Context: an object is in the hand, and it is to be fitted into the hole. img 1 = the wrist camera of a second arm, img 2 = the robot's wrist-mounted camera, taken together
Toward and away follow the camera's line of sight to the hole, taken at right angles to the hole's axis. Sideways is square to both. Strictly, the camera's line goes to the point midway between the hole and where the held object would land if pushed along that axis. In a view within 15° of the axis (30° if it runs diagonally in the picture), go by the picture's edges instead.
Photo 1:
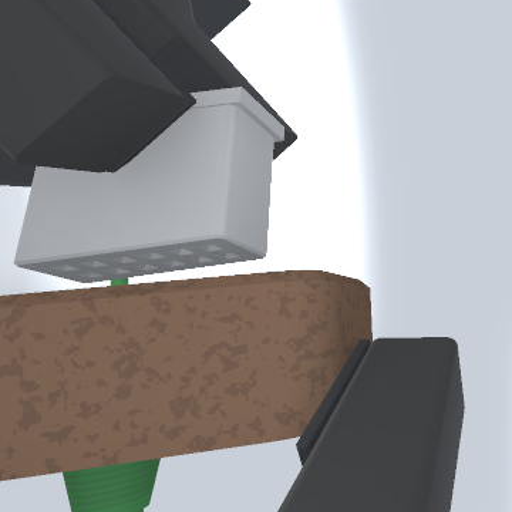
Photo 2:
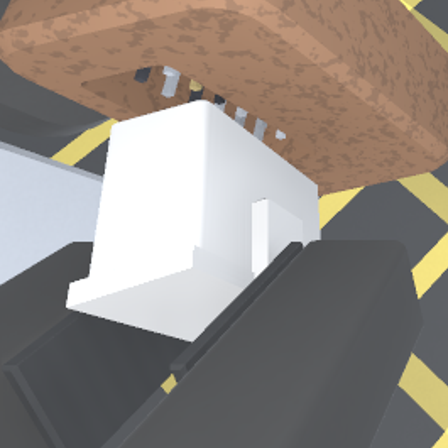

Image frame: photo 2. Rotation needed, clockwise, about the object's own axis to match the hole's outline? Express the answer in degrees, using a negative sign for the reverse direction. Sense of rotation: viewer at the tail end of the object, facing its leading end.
-8

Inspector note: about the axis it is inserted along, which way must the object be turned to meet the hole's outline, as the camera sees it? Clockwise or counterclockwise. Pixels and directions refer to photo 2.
counterclockwise

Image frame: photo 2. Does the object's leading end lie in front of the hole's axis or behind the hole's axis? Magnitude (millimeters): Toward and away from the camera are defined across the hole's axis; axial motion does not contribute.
Behind, 2 mm

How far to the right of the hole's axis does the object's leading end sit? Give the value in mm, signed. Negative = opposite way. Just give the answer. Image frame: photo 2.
2

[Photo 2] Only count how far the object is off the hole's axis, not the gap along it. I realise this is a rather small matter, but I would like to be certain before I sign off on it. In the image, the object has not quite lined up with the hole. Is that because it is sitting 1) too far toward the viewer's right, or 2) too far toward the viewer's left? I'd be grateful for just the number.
1

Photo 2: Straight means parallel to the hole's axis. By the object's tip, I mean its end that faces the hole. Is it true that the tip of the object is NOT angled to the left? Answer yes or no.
no

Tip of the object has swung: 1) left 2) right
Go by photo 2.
1

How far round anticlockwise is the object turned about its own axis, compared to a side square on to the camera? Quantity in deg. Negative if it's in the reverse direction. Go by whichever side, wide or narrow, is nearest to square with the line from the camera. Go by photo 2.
32

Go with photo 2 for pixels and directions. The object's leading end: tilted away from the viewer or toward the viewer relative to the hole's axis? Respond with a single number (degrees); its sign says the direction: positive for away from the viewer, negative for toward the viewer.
8

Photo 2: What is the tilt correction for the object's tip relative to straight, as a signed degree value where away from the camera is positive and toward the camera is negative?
-8°
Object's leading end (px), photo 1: (149, 261)
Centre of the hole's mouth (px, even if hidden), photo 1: (119, 292)
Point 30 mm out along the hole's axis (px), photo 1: (127, 32)
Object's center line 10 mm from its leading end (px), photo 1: (161, 179)
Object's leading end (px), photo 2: (229, 158)
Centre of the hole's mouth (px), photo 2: (214, 124)
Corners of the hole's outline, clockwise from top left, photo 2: (74, 83), (164, 63), (320, 154), (251, 169)
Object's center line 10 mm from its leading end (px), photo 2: (226, 242)
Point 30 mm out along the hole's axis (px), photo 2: (135, 440)
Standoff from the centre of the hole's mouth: 3 mm
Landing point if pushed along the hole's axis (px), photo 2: (234, 134)
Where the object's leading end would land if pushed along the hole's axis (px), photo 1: (148, 289)

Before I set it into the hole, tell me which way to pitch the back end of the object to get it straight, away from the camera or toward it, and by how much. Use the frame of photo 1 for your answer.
Toward the camera by 10°

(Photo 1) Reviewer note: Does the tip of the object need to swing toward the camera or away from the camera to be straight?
The tip needs to swing 10° away from the camera.
